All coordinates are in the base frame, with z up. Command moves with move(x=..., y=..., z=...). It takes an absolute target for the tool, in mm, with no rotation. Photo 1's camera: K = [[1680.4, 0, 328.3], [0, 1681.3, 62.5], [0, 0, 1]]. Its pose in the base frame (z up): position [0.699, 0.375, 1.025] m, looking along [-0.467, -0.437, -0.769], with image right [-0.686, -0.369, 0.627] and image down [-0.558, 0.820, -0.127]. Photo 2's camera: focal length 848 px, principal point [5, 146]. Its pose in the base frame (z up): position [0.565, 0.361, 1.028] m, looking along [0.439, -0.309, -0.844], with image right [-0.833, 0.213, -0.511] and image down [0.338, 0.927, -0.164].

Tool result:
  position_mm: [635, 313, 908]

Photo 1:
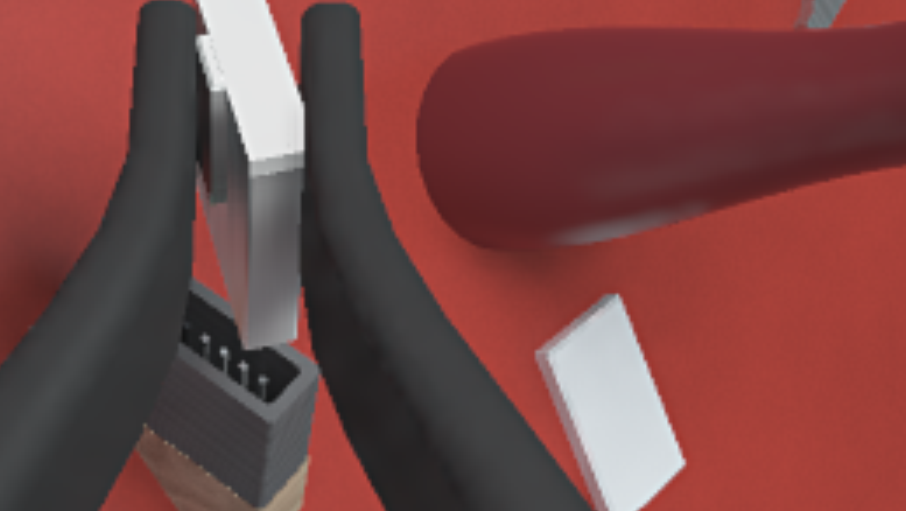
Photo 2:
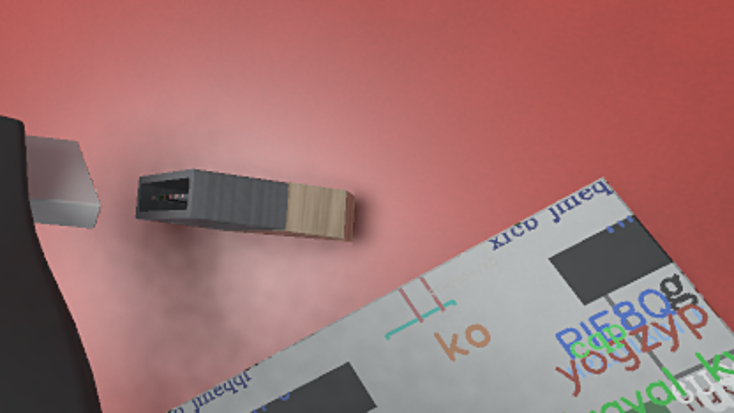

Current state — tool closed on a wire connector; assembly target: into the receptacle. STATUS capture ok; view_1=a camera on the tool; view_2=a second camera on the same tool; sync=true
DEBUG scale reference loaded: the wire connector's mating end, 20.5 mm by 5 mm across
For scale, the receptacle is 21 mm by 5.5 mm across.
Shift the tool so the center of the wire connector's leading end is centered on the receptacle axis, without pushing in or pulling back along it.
move(x=638, y=312, z=905)

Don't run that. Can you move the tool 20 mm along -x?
move(x=615, y=313, z=908)
